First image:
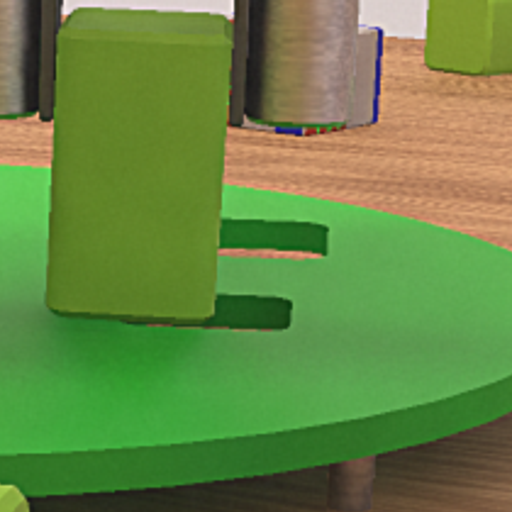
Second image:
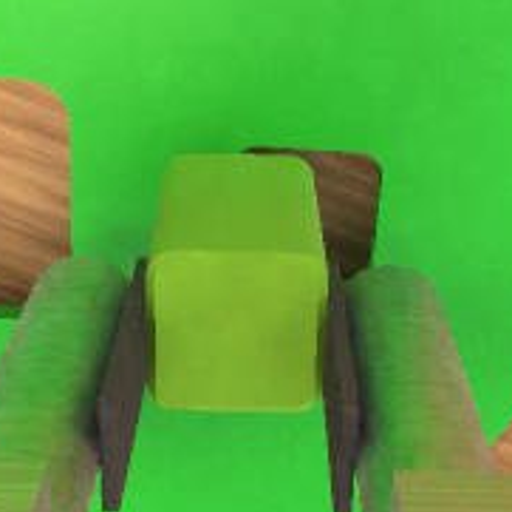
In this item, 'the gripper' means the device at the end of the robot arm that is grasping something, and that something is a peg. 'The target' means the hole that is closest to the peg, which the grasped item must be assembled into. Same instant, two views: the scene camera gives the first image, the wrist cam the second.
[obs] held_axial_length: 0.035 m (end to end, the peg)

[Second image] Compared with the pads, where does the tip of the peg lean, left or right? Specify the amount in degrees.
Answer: 1 degree left
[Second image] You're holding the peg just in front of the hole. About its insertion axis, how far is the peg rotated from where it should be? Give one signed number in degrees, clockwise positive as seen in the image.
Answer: -2°
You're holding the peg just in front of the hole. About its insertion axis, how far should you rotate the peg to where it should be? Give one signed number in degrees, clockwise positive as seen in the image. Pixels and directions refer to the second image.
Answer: +2°
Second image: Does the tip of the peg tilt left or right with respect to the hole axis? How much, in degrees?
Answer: 1 degree left
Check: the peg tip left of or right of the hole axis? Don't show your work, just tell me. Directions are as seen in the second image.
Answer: left
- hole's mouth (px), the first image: (206, 310)
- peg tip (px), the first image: (131, 303)
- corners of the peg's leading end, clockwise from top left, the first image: (62, 281), (207, 289), (204, 325), (52, 316)
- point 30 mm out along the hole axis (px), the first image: (217, 69)
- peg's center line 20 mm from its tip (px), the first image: (140, 145)
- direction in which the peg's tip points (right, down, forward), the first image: [-0.03, 0.94, 0.34]
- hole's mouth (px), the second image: (303, 221)
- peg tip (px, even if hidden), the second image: (237, 221)
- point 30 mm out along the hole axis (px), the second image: (310, 309)
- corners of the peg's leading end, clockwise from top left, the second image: (171, 157), (305, 160), (300, 282), (172, 280)
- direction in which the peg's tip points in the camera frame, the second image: [-0.02, -0.46, 0.89]
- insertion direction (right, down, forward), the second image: [0.00, -0.43, 0.90]
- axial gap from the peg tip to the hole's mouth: 1 mm
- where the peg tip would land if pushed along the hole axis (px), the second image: (237, 220)
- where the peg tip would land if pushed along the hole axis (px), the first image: (131, 308)
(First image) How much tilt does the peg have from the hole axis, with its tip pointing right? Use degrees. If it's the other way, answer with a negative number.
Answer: -1
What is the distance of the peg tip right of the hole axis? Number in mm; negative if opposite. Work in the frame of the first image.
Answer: -9
